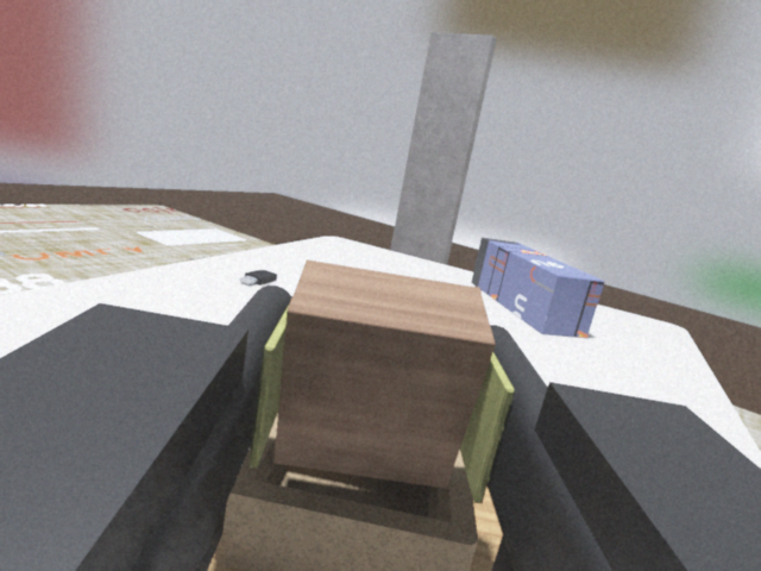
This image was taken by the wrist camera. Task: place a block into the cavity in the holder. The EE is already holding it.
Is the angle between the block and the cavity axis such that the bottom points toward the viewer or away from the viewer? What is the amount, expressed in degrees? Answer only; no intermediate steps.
14 deg away
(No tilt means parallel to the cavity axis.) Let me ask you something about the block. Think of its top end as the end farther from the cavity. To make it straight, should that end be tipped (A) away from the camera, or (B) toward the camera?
A
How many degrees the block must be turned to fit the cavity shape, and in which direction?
5° clockwise
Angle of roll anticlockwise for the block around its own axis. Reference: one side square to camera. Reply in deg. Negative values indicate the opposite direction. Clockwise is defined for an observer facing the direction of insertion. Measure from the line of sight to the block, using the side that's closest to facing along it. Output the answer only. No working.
+5
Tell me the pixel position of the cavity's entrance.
x=359, y=464
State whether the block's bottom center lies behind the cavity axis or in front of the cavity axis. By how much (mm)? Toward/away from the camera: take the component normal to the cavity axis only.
1.1 mm behind
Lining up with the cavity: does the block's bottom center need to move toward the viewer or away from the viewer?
toward
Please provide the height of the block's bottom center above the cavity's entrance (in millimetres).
5.5
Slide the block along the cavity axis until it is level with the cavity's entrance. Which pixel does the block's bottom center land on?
x=359, y=461
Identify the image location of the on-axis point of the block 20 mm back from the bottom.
x=378, y=368
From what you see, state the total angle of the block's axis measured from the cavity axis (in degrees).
14
